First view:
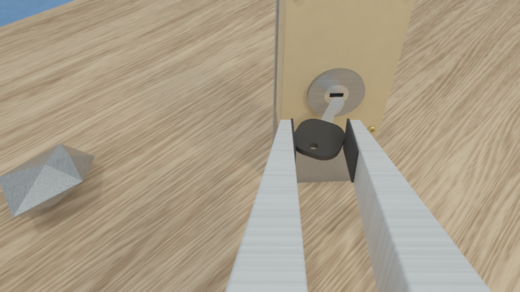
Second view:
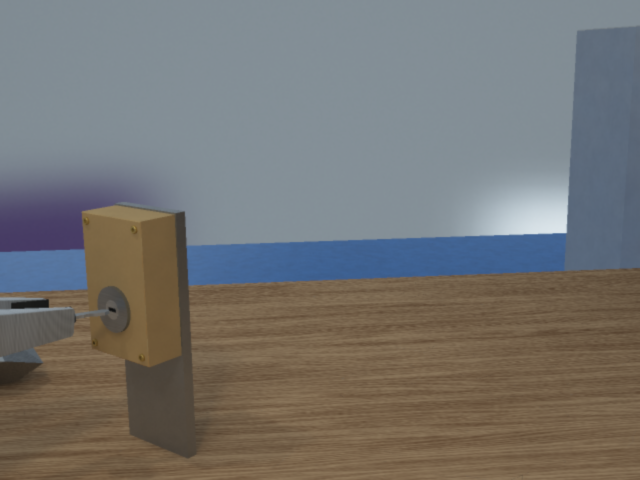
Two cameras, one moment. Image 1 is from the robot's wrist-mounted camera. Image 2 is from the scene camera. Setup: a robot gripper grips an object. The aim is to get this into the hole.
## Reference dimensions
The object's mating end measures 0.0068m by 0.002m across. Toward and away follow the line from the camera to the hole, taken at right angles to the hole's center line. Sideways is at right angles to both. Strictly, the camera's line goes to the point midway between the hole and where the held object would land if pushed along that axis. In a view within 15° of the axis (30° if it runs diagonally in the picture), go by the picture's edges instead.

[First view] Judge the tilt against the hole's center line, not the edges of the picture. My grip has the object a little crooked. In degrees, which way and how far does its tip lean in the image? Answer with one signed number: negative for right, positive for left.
-27°

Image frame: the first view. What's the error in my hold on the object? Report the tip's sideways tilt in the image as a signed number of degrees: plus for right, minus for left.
27°

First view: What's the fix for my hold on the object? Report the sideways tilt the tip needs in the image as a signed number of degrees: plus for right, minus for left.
-27°

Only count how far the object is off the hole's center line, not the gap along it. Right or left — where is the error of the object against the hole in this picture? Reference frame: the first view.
Right
